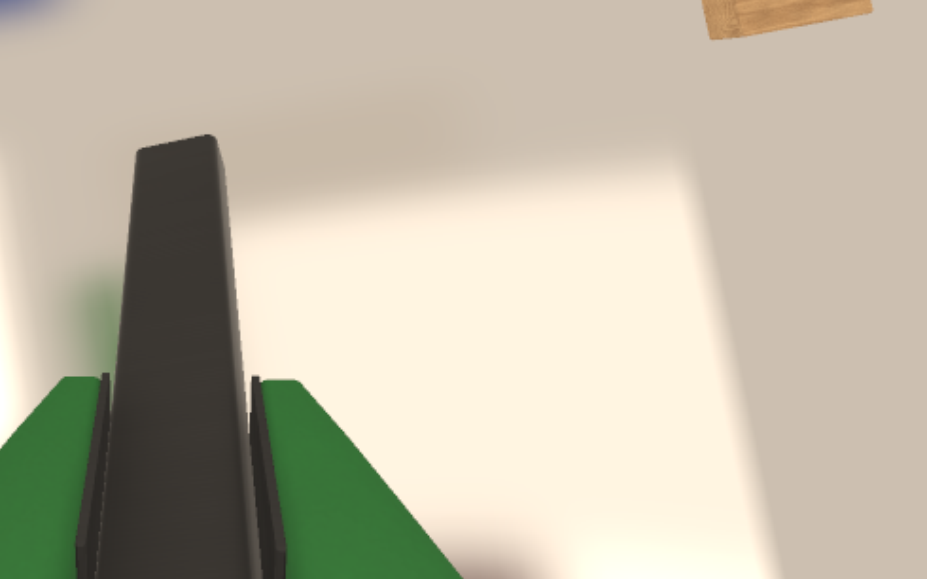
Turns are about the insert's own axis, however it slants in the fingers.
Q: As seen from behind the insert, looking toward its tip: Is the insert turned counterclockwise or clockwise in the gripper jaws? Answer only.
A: Counterclockwise
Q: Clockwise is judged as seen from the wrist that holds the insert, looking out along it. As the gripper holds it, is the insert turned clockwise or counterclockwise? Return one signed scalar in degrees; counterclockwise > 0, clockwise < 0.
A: +14.5
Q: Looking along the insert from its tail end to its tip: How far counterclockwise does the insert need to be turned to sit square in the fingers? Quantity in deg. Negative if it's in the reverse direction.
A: -14.5
